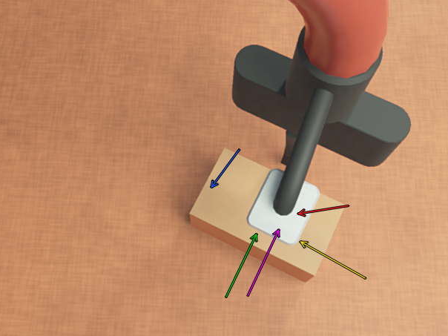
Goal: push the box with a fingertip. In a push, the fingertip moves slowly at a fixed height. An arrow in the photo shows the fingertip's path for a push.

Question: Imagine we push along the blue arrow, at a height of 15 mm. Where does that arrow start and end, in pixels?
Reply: From (239, 149) to (211, 187)

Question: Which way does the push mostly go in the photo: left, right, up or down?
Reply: down

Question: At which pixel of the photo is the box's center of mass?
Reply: (265, 215)

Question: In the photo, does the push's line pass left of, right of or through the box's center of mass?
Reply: Left of it

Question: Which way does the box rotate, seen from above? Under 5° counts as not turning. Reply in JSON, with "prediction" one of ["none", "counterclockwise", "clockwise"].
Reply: {"prediction": "counterclockwise"}
